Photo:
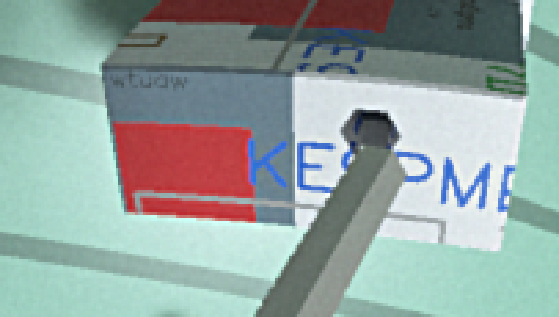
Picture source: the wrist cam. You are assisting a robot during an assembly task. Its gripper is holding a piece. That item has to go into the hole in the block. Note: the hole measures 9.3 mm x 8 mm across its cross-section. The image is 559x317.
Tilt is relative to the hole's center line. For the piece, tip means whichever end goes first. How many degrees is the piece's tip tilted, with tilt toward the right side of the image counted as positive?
9°
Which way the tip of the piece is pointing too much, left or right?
It points too much to the right.
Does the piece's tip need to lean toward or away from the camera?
It needs to lean away from the camera.
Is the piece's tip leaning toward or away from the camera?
It's leaning toward the camera.
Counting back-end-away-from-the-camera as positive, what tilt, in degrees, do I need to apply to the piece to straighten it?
-2 degrees
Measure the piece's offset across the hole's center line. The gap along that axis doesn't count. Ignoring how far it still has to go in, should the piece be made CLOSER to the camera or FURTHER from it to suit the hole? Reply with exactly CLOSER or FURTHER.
FURTHER
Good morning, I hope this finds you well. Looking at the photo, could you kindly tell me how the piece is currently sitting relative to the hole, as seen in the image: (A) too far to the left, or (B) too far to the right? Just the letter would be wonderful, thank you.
B
